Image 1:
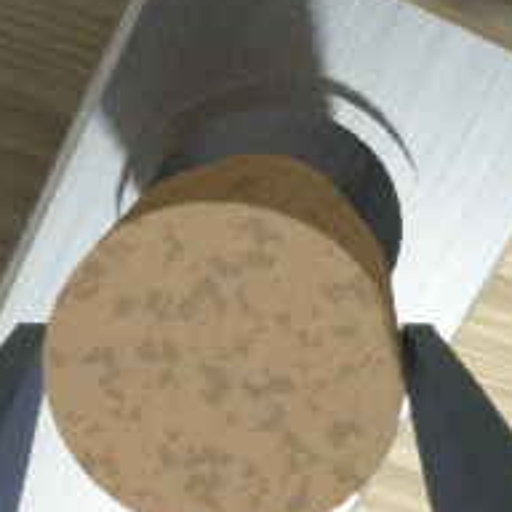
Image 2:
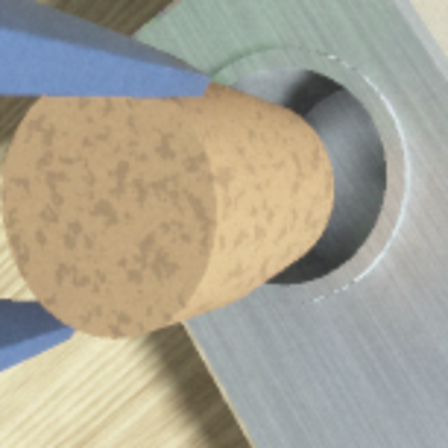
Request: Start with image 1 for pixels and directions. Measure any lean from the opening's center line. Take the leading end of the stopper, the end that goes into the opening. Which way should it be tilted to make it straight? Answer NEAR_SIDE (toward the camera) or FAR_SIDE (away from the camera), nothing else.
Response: NEAR_SIDE
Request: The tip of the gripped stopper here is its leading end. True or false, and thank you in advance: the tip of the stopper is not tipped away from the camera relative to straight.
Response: False
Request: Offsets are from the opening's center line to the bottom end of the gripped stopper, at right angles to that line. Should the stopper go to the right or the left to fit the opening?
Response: It should go to the right.
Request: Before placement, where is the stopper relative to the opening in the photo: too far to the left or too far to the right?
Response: It's too far to the left.
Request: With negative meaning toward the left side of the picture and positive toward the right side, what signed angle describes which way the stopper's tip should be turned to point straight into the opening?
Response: -7°
